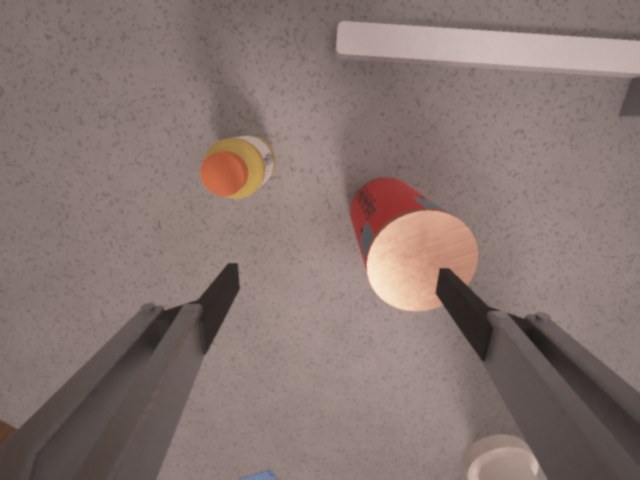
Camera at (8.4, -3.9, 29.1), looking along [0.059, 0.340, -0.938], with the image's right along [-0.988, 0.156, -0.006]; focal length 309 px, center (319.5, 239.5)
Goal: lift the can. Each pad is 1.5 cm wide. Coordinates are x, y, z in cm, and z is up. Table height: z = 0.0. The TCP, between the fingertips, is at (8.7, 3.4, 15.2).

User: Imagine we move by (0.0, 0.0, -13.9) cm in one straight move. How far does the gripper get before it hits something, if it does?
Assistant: About 3.1 cm

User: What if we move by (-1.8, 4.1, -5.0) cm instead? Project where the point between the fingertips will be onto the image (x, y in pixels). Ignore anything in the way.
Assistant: (368, 294)

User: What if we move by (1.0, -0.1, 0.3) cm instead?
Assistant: (317, 283)

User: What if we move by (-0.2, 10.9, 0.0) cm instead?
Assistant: (364, 432)

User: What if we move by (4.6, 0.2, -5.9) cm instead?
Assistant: (268, 250)
